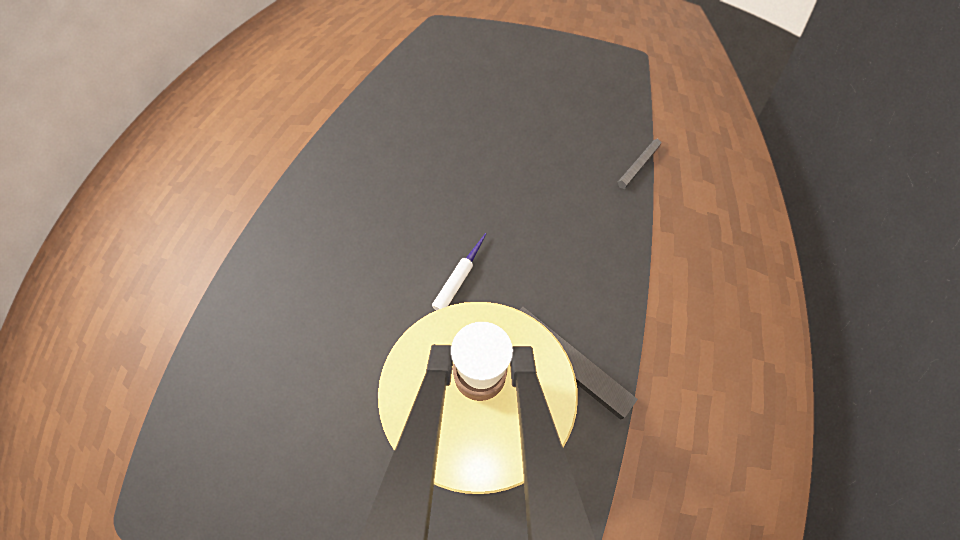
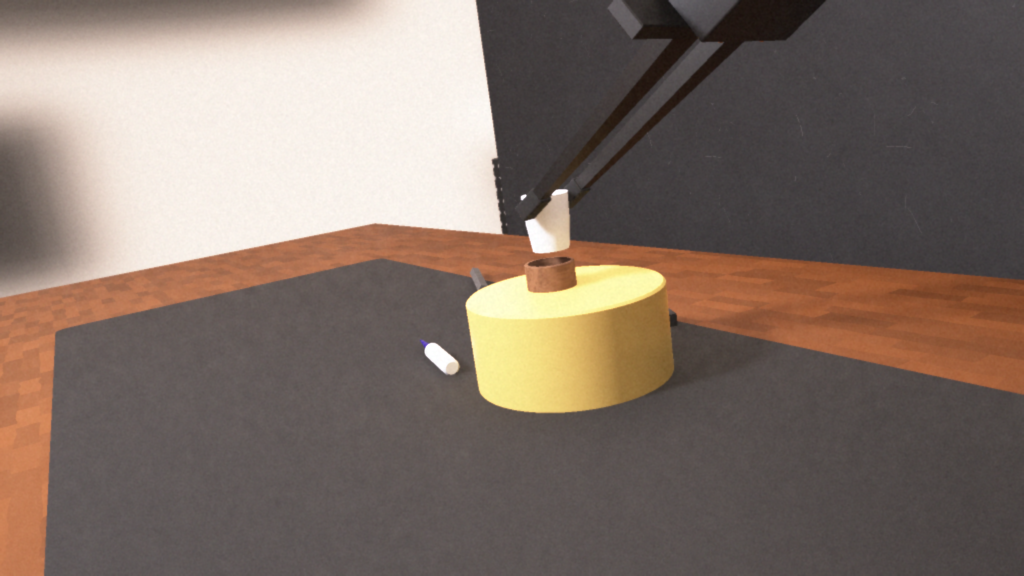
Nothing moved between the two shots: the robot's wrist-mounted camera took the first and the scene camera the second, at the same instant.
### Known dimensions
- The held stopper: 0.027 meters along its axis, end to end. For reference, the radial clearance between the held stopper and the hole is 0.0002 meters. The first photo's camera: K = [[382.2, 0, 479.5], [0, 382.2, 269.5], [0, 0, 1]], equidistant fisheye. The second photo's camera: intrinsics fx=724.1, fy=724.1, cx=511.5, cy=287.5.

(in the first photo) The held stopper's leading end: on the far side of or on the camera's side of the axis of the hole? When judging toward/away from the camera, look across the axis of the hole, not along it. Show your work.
The first photo: leading end at (481, 369), hole at (480, 368)
The second photo: leading end at (551, 248), hole at (549, 261)
Let g be the gap along the axis, d the offset away from the first photo's camera, and s the offset to the right in the first photo
s ≈ 0.6 mm
In the first photo it looks -0.2 mm out along the axis: 0.27 g + 0.96 d - 0.01 s = -0.2
In the second photo it looks 5.9 mm out along the axis: 0.98 g + 0.12 d + 0.14 s = 5.9
Solving: g = 6.2 mm, d = -1.9 mm
Answer: Camera's side
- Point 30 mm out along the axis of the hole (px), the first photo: (480, 347)
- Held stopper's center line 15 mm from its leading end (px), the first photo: (481, 359)
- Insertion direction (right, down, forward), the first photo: [0.00, 0.50, 0.86]
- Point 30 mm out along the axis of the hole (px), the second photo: (541, 199)
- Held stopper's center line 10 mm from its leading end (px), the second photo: (548, 228)
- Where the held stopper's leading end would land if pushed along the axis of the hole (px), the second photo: (552, 261)
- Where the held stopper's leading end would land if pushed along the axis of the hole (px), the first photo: (481, 373)

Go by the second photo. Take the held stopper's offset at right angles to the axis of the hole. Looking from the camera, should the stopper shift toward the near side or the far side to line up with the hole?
Far side

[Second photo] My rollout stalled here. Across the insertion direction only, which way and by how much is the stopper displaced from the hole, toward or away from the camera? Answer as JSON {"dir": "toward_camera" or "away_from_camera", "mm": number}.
{"dir": "toward_camera", "mm": 0.7}
